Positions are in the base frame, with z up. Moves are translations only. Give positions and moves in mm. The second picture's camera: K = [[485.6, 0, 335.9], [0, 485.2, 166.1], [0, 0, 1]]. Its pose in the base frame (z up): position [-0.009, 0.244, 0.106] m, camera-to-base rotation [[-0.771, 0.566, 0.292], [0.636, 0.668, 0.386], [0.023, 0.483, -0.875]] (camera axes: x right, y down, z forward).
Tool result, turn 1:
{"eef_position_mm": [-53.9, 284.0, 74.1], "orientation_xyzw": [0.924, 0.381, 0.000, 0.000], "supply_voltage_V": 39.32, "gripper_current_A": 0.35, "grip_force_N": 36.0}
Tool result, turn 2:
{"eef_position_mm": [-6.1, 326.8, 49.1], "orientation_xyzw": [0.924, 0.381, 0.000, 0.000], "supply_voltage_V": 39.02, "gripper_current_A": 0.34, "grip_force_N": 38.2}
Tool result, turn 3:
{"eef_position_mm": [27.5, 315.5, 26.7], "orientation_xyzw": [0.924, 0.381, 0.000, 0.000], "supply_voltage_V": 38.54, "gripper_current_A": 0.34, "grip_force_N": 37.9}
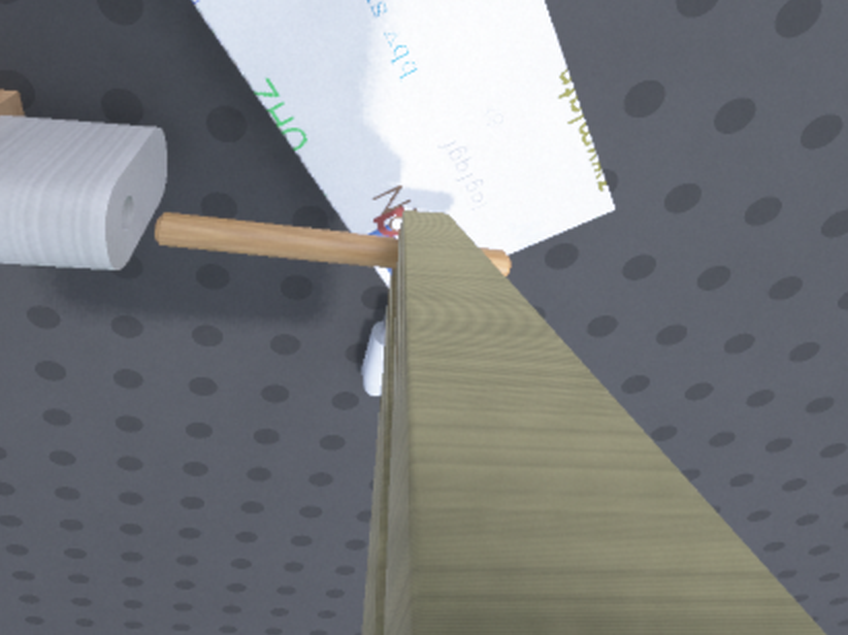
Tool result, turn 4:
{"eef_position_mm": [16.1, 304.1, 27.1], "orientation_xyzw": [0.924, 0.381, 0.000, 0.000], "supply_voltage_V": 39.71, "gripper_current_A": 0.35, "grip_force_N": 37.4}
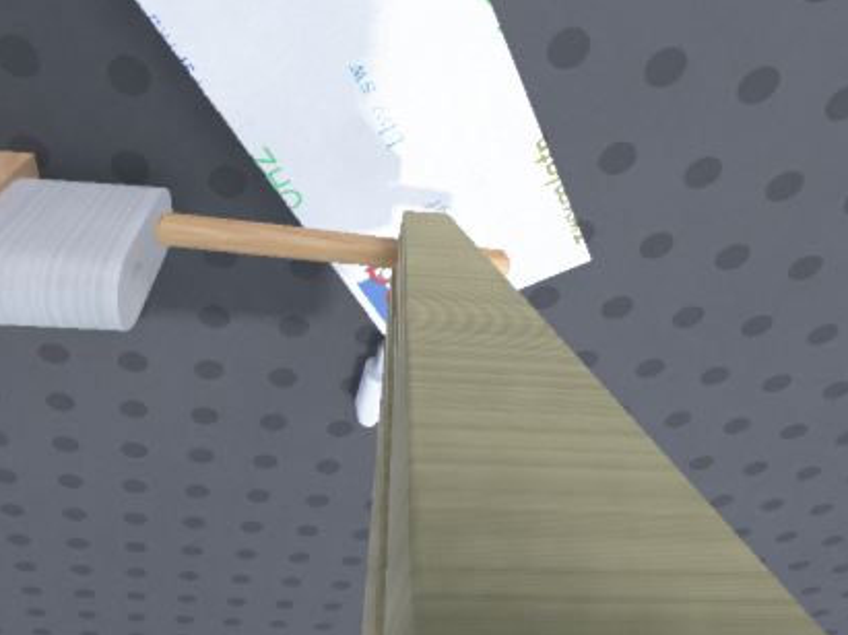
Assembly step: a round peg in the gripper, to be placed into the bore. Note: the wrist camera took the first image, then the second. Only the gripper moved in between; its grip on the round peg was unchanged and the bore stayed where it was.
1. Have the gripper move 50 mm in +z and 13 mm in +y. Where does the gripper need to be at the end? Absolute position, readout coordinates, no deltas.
[16.1, 317.1, 77.1]
